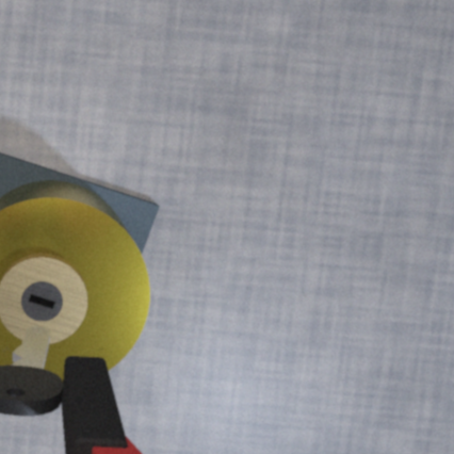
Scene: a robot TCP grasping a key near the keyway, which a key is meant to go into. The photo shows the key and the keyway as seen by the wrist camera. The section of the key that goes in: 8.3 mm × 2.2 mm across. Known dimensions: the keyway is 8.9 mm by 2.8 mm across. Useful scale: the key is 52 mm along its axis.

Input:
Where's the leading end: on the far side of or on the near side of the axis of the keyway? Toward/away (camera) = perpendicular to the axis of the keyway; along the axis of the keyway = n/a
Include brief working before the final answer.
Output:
Leading end at x=37, y=330, keyway at x=41, y=301
Gap along the axis ≈ 28.6 mm
Pushed straight in, it lands at x=39, y=298
Its miss has a component of 2.4 px to the near side
Scale that way ≈ 2.81 px/mm
Offset = 2.4 / 2.81 = 0.9 mm
Final answer: Near side
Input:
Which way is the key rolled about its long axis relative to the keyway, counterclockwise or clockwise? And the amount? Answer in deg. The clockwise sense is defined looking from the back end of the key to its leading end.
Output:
15° counterclockwise
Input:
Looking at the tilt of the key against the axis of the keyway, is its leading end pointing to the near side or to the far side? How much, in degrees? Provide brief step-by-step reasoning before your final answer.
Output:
If it were straight, the key would be seen about 22° from end-on
It's seen about 18° from end-on
Its back end leans 22 - 18 = 4° to the near side, so its leading end points to the far side
Final answer: 4° to the far side
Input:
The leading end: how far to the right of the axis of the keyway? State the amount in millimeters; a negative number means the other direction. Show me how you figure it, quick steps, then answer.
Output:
Leading end at x=37, y=330, keyway at x=41, y=301
Gap along the axis ≈ 28.6 mm
Pushed straight in, it lands at x=39, y=298
Its miss has a component of 3.0 px left
Scale that way ≈ 2.94 px/mm
Offset = 3.0 / 2.94 = 1.0 mm
Final answer: -1.0
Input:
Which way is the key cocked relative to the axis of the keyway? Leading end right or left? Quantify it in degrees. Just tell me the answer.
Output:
4° right
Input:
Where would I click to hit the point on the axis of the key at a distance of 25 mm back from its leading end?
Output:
x=27, y=360
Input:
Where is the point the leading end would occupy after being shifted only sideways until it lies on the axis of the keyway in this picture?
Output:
x=40, y=333
